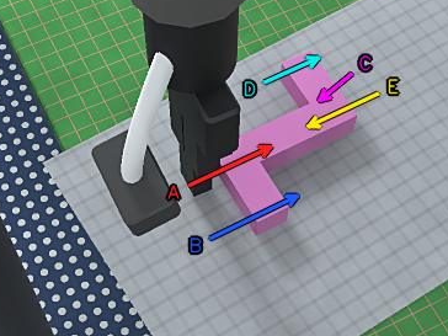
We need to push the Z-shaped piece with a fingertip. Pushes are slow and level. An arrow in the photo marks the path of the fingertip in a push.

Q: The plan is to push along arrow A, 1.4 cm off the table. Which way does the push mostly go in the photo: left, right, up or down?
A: right

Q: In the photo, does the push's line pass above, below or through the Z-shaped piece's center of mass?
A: Through it

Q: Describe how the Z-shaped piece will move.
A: It slides along with almost no turn.
